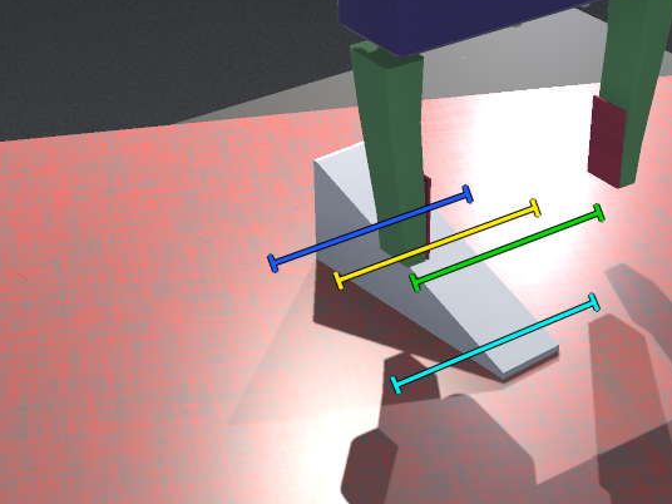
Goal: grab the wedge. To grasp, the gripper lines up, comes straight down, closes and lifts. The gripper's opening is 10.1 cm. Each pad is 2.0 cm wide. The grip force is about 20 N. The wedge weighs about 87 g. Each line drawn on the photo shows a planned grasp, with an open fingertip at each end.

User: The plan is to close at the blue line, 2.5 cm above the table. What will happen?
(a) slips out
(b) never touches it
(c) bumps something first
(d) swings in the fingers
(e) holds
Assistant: e
